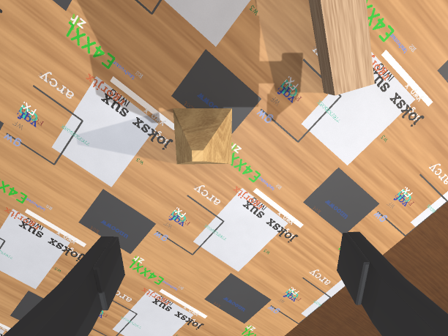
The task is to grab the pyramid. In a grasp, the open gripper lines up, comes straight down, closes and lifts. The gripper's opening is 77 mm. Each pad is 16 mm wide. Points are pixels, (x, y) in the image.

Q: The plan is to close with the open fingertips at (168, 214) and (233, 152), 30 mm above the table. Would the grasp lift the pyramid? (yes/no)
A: no
